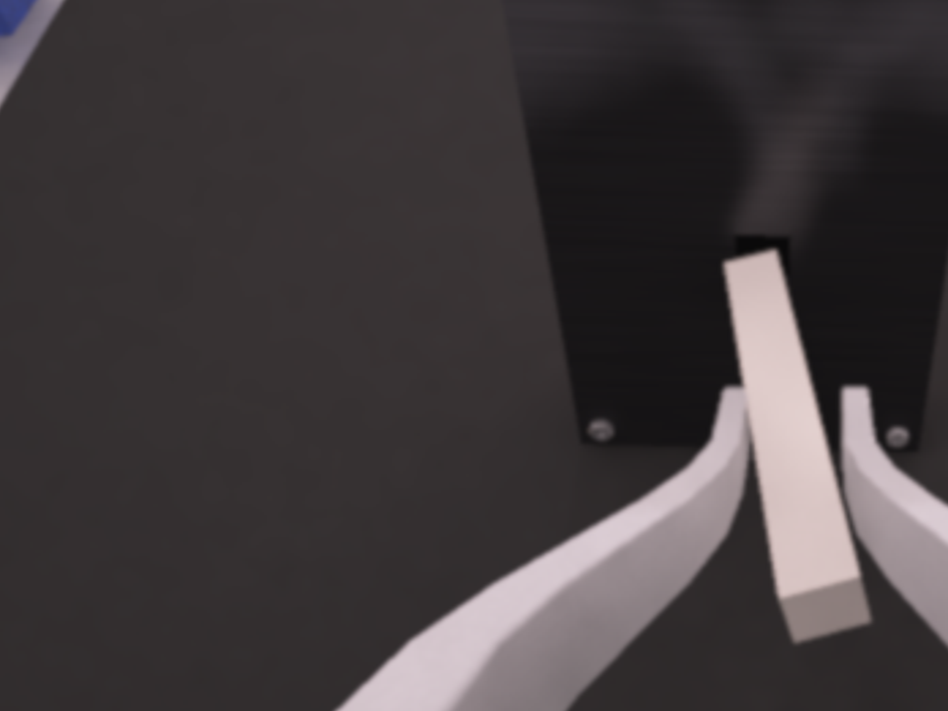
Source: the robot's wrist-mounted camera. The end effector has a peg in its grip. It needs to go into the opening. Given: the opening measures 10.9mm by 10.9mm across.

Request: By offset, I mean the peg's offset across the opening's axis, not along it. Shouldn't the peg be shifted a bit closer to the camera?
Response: Yes
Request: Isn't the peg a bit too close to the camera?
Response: No
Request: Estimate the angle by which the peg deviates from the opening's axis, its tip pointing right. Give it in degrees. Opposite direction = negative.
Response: -10
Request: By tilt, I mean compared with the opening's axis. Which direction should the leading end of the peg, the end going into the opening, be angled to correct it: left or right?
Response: right
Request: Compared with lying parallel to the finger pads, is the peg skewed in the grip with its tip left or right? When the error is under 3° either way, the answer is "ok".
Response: Left
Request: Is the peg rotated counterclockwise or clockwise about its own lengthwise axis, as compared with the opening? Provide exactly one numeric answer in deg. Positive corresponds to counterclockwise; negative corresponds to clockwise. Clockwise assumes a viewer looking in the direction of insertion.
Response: +12
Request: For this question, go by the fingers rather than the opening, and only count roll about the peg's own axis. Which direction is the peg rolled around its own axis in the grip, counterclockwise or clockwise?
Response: Counterclockwise
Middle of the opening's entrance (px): [762, 257]
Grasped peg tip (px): [755, 277]
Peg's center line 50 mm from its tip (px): [797, 474]
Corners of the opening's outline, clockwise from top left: [734, 234], [790, 235], [789, 280], [735, 279]
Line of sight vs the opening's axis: 35°
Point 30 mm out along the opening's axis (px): [753, 359]
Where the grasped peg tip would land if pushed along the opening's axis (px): [757, 264]
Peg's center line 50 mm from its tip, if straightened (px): [735, 480]
